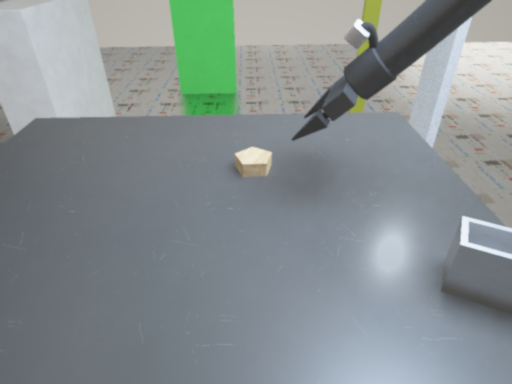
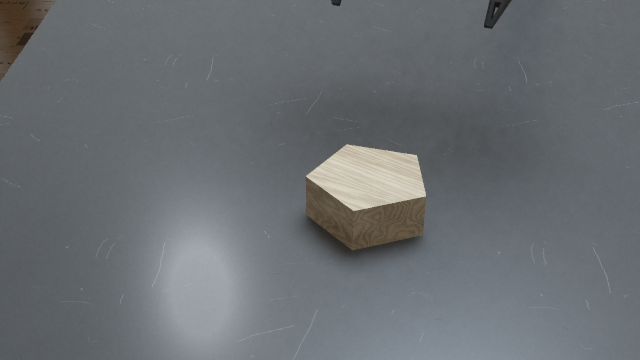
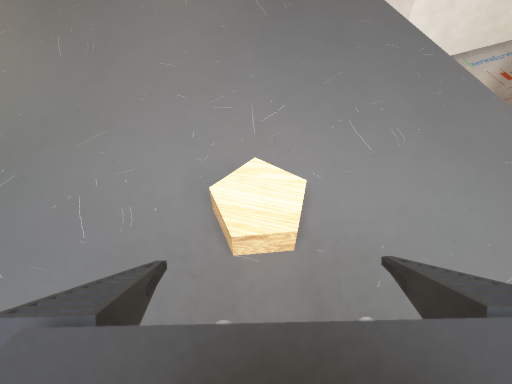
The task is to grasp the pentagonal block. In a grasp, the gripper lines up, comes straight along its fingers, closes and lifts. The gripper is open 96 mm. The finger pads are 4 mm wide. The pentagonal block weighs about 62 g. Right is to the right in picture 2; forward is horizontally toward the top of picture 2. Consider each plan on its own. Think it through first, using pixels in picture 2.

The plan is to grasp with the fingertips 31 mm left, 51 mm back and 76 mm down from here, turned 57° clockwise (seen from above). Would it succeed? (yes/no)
Open fingertips: (343, 121) and (381, 199)
Their height above the table: 22 mm
Way in: a finger hits the pentagonal block at (397, 190).
Answer: no

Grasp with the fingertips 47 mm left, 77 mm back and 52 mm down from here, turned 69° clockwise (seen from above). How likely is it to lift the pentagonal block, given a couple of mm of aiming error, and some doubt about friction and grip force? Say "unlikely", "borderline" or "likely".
Open fingertips: (335, 108) and (338, 192)
Their height above the table: 46 mm
Way in: clear.
Between the pads: nothing. They close 23 mm to the side of it.
Answer: unlikely
